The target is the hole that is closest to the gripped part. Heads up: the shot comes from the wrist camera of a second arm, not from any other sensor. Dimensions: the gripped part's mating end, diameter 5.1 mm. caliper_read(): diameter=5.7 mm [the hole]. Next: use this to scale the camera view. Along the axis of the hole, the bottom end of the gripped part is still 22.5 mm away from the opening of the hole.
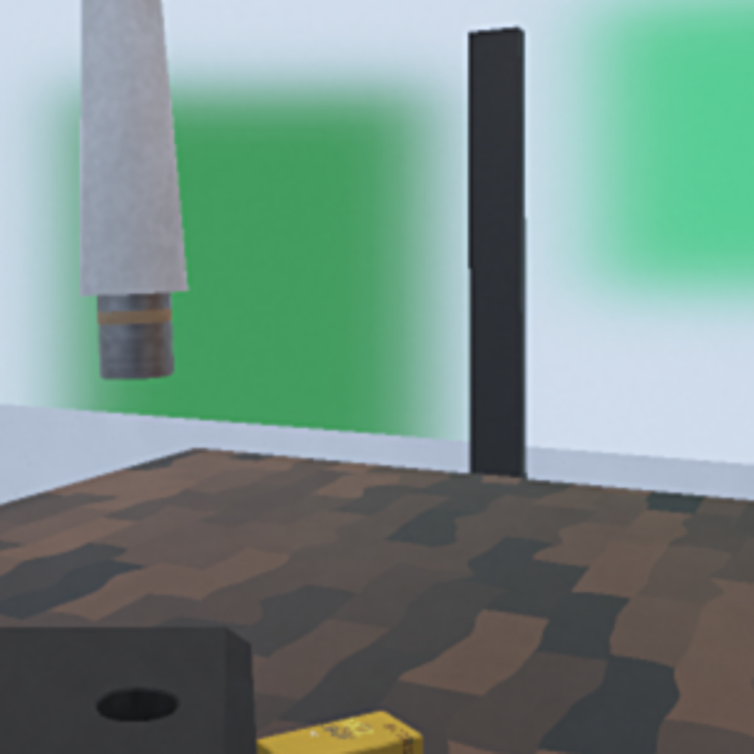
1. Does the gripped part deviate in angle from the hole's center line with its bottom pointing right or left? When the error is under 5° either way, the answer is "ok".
ok

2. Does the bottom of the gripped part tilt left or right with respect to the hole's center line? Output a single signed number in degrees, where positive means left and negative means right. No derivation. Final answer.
-2

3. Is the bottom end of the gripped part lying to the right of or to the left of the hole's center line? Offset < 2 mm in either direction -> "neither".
neither
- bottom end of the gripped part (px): (137, 376)
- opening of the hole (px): (137, 704)
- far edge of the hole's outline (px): (137, 688)
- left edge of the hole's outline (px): (95, 705)
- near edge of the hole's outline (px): (137, 721)
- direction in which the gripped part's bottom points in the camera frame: [0.04, 1.00, -0.02]
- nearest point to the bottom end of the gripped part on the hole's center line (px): (137, 376)
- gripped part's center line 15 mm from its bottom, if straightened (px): (137, 159)
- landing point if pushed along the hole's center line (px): (136, 703)
